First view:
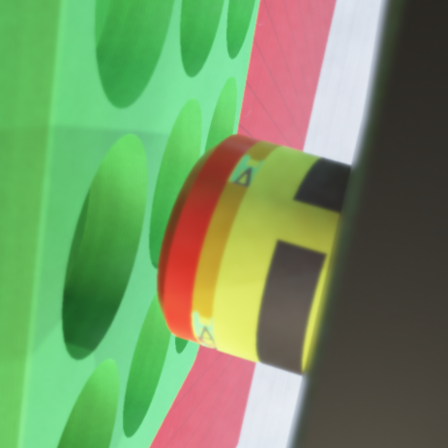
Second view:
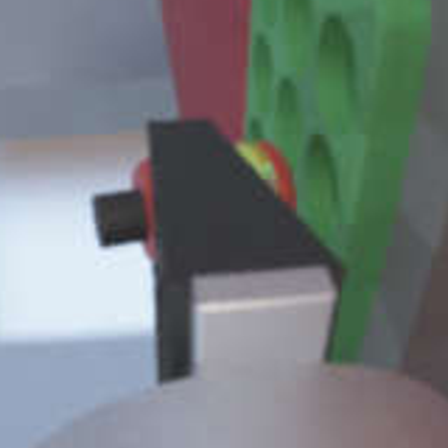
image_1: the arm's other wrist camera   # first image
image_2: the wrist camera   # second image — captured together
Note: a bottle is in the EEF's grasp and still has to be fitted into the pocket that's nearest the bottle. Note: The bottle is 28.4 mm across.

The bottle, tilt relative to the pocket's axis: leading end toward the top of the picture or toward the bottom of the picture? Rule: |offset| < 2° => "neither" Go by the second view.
up
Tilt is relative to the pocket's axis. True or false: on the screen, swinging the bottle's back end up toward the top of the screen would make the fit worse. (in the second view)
False
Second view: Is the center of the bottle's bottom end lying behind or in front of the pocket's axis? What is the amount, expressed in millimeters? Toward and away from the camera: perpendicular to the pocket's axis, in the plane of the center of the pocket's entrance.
behind, 6 mm
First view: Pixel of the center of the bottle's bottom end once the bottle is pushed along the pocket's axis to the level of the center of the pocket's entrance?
[124, 214]
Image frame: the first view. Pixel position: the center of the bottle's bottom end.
[199, 231]
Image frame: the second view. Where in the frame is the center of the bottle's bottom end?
[277, 191]
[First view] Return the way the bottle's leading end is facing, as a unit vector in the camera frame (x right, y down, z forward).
[-0.95, -0.28, 0.12]
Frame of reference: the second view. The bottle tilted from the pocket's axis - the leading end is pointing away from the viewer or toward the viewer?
away
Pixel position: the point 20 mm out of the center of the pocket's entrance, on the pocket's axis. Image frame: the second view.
[247, 194]
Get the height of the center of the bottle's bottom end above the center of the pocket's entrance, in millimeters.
10 mm
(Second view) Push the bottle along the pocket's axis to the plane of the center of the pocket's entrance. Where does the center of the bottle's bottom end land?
[313, 187]
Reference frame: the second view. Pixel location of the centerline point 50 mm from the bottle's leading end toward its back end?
[96, 222]
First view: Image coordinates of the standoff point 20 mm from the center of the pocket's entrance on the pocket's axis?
[259, 279]
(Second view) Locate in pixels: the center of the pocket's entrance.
[320, 188]
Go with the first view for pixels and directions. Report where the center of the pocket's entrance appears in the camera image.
[109, 246]
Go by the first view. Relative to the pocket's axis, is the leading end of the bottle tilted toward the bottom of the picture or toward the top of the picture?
up
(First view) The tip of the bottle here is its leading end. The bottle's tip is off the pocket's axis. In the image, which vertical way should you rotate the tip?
Down
